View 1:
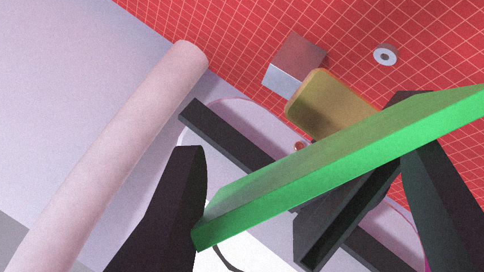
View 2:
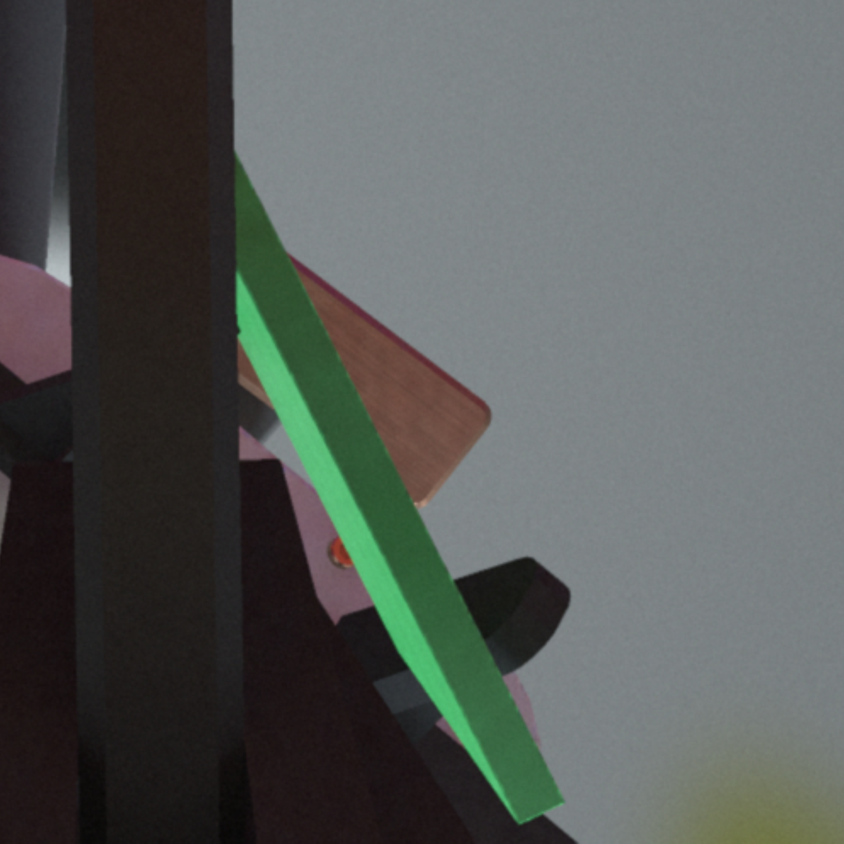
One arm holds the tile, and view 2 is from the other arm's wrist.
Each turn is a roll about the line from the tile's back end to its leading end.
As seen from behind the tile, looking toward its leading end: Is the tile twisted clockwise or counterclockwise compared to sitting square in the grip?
Counterclockwise
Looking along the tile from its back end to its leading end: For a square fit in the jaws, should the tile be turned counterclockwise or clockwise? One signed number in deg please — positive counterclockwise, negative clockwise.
-23
